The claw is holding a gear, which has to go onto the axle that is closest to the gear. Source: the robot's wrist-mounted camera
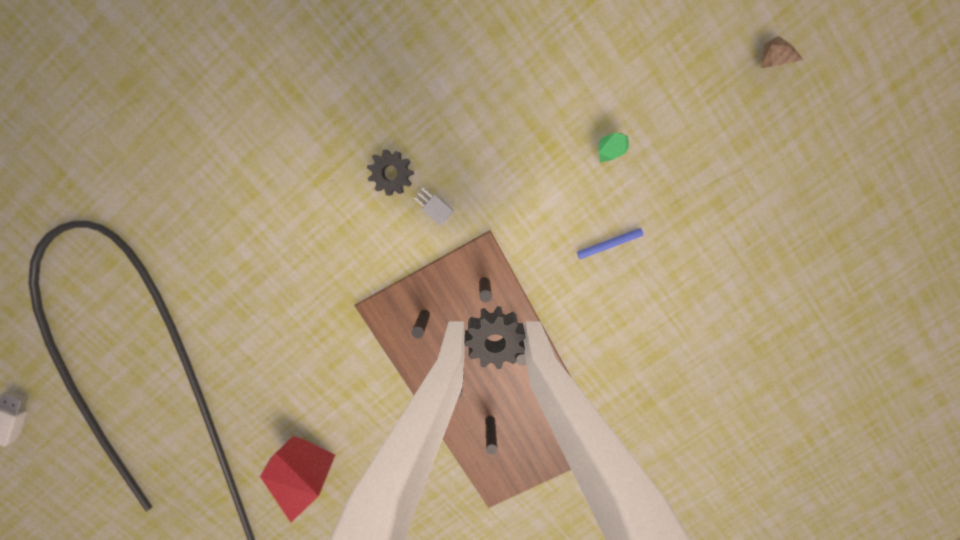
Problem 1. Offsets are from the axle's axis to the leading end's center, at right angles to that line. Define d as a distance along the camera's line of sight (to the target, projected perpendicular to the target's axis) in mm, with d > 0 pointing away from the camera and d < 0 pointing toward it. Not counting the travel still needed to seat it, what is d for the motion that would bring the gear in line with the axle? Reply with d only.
-2.5

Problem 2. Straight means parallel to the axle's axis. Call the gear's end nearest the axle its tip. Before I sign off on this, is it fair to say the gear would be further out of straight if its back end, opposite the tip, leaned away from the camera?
Yes

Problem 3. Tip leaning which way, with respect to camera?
Toward the camera.

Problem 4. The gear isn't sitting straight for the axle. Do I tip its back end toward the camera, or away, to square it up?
Toward

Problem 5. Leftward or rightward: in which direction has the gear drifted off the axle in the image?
Rightward

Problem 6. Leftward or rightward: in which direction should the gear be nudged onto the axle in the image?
Leftward

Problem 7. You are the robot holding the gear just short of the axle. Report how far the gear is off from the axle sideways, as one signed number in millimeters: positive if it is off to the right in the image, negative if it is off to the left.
+2.6 mm
